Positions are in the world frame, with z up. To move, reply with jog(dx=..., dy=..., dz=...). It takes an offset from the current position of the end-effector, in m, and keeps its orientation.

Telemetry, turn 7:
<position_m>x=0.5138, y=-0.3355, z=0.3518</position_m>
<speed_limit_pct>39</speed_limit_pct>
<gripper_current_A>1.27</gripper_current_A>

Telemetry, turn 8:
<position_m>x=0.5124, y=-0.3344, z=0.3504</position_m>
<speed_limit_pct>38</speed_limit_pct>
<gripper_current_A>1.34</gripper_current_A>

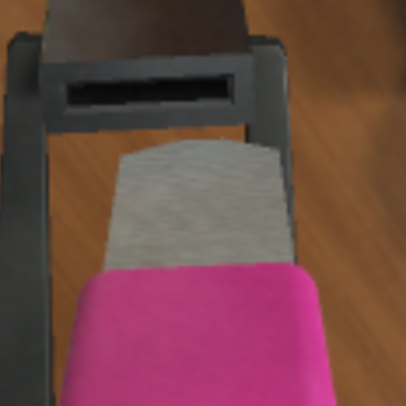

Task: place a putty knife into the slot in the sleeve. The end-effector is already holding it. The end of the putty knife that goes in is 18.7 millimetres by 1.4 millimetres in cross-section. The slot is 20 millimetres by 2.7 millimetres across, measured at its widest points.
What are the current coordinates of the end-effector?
x=0.5124, y=-0.3344, z=0.3504

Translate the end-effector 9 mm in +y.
jog(dx=0.0000, dy=0.0090, dz=0.0000)

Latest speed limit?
38%
